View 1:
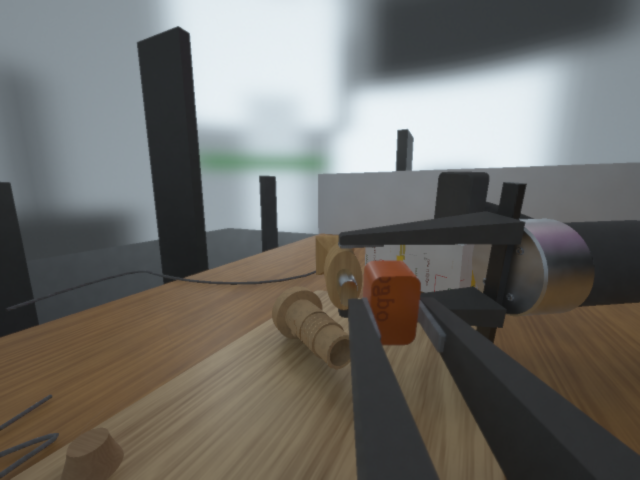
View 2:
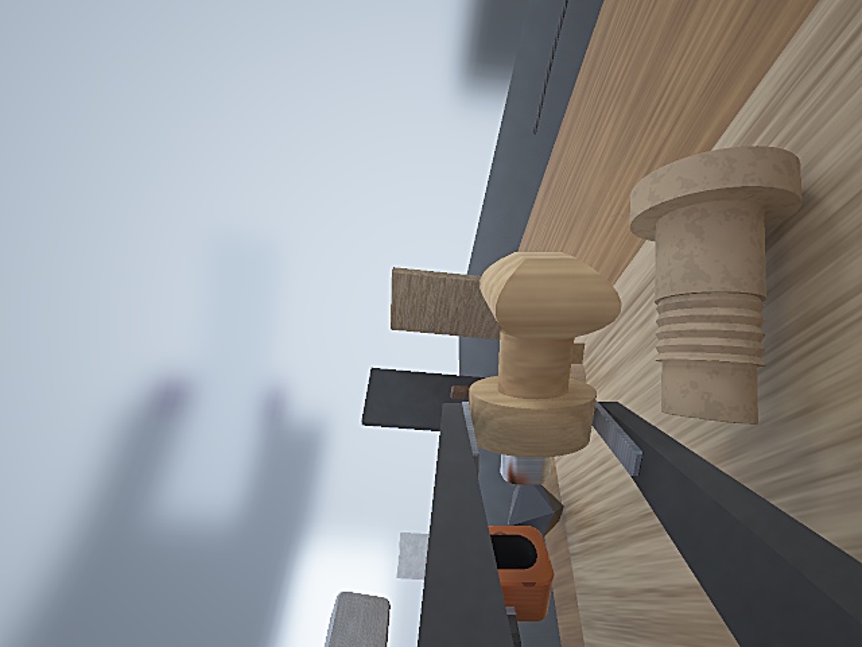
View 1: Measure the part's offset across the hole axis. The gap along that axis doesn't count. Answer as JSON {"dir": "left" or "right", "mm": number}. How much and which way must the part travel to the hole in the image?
{"dir": "right", "mm": 16.9}

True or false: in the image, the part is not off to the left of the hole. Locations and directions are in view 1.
False

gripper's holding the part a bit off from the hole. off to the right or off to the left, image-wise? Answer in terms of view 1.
to the left

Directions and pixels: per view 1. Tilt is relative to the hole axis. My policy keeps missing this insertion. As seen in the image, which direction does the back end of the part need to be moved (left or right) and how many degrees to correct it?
Right, 3 degrees

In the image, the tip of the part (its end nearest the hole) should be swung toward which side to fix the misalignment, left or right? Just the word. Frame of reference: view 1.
left

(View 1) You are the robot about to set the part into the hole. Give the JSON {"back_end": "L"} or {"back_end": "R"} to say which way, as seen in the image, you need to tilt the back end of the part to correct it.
{"back_end": "R"}

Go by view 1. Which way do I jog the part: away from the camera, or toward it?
toward
